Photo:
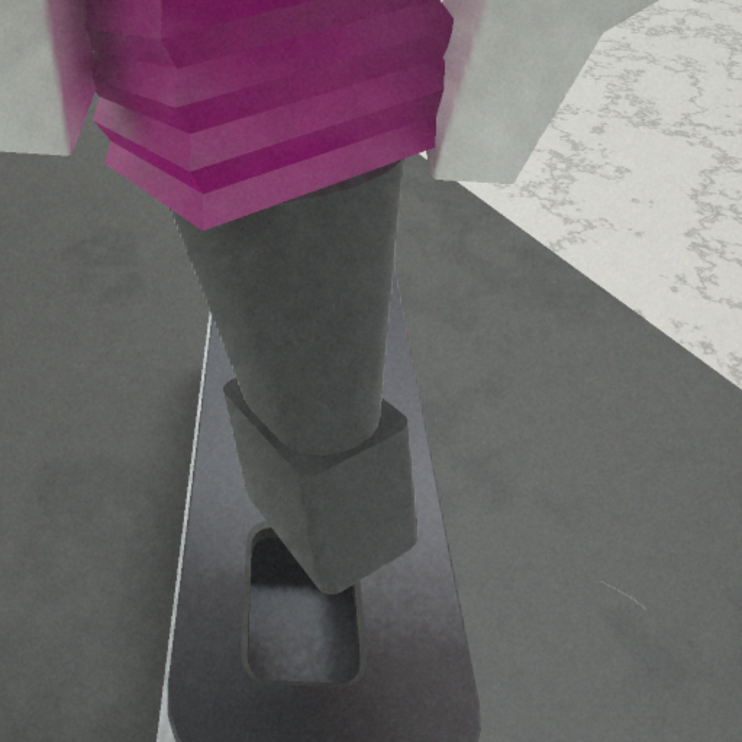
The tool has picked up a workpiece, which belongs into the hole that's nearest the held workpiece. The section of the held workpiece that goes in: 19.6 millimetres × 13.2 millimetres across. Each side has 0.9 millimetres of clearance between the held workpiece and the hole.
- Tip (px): (328, 517)
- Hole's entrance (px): (302, 596)
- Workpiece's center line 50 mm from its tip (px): (259, 107)
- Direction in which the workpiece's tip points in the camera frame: [0.18, 0.89, 0.42]
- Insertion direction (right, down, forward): [0.03, 0.78, 0.62]
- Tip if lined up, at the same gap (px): (307, 506)
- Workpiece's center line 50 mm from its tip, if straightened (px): (362, 150)
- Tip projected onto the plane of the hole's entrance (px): (319, 606)

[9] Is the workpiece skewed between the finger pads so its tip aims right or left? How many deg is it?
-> Right, 13°

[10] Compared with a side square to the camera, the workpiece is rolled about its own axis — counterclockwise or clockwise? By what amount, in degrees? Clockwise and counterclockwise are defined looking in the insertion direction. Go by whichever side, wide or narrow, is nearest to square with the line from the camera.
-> Counterclockwise, 26°

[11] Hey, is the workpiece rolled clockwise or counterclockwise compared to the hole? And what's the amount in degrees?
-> Counterclockwise, 31°

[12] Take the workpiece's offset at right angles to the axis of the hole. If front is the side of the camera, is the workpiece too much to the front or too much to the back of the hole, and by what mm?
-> Too much to the front, 1.1 mm.

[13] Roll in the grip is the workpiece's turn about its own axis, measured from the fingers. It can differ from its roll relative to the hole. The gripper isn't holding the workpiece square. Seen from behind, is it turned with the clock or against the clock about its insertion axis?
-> It's turned against the clock.

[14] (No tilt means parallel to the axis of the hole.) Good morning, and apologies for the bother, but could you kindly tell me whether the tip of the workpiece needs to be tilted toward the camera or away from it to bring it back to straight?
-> Away

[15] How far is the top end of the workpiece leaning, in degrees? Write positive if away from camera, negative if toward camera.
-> +12°

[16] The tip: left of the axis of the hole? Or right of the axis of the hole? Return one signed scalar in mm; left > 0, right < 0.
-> -2.5

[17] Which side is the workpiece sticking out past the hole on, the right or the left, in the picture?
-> right

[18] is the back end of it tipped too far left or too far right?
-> left

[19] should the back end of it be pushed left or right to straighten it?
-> right
